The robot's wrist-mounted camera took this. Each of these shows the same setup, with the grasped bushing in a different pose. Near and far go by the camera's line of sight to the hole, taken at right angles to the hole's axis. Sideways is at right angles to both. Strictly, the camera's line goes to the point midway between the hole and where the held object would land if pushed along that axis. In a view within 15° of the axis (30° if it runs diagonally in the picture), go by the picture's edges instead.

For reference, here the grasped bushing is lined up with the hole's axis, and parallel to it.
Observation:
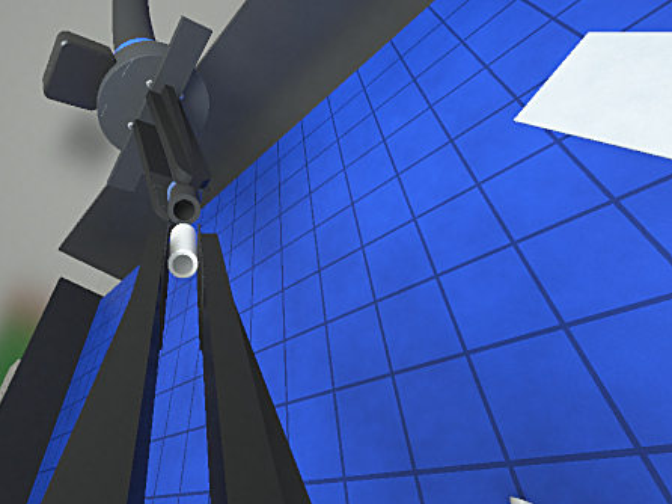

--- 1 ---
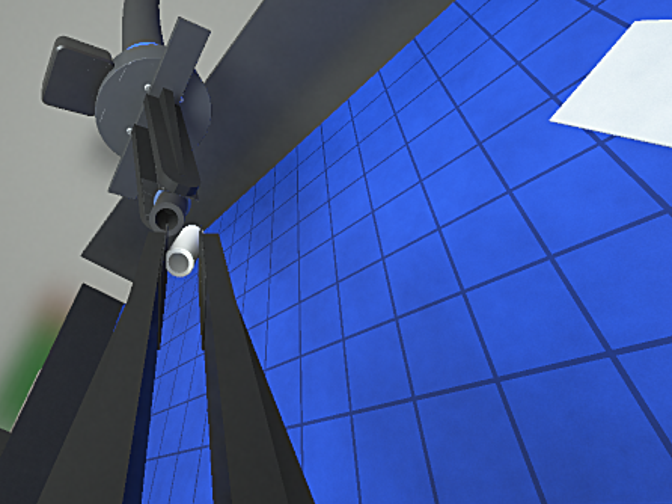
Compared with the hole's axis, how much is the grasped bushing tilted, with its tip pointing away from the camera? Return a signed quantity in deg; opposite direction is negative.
0
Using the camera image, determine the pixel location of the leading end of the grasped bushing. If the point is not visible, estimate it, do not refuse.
(192, 238)
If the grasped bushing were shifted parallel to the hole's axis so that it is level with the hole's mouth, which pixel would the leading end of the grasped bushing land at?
(194, 221)

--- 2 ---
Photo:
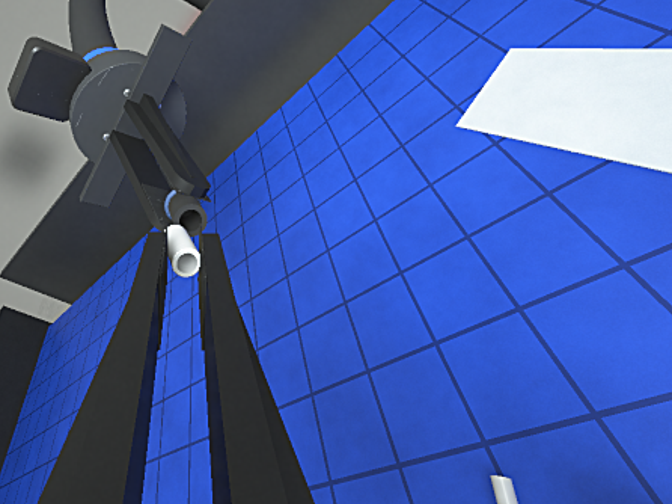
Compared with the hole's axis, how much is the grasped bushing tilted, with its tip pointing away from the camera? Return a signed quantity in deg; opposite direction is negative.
-1
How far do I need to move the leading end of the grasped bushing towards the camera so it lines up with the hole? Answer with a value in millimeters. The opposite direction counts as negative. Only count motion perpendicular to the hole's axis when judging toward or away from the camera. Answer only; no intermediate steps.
-4.3
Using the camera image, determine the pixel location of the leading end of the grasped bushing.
(174, 237)
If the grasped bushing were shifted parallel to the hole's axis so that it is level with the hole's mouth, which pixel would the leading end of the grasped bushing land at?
(168, 219)

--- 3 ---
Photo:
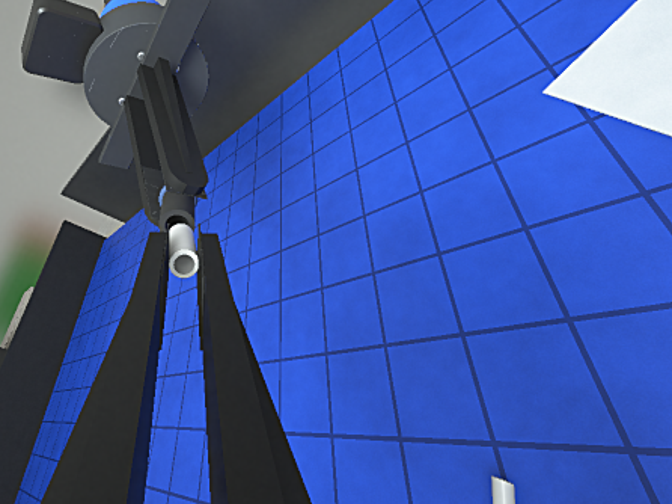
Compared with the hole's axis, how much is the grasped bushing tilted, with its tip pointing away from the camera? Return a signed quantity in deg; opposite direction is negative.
10
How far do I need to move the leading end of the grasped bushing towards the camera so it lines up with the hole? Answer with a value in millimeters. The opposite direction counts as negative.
-2.7
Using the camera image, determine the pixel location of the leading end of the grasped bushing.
(180, 236)
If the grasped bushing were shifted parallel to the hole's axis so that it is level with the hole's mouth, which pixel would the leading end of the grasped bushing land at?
(181, 219)

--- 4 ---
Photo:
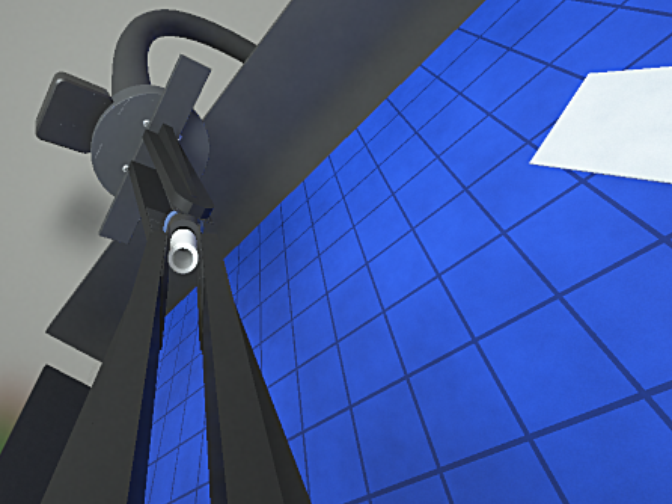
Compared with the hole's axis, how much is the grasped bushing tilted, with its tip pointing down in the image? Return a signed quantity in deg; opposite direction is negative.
-1
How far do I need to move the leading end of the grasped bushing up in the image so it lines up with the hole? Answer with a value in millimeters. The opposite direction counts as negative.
0.1
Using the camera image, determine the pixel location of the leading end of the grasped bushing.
(183, 242)
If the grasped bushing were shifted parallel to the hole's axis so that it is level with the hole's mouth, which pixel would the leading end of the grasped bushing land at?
(183, 239)

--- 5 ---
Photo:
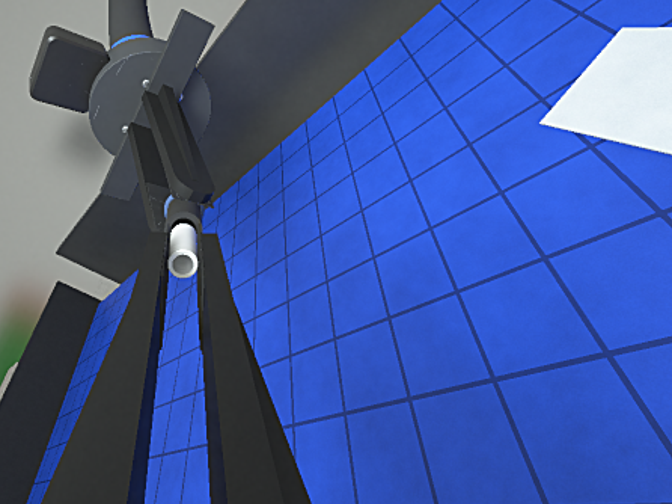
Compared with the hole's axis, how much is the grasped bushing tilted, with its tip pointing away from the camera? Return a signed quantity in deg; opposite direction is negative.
0
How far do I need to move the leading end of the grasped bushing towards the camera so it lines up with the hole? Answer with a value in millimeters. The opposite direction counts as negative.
0.1
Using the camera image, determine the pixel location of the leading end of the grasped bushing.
(183, 236)
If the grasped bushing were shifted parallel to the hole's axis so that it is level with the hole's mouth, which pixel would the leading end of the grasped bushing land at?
(183, 230)

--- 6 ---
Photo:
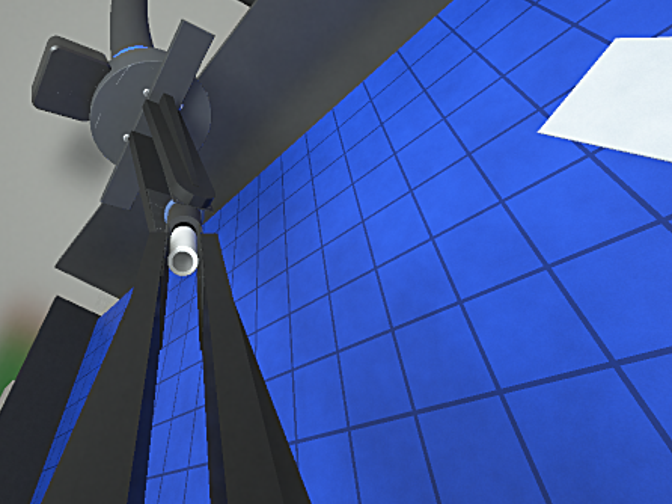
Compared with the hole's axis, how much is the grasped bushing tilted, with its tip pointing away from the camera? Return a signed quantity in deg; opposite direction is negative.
3
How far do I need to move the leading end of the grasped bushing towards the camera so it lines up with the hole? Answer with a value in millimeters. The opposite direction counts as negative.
-0.1
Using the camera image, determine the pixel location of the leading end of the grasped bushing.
(183, 239)
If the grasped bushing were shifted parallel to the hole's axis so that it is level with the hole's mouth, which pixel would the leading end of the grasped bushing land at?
(183, 233)
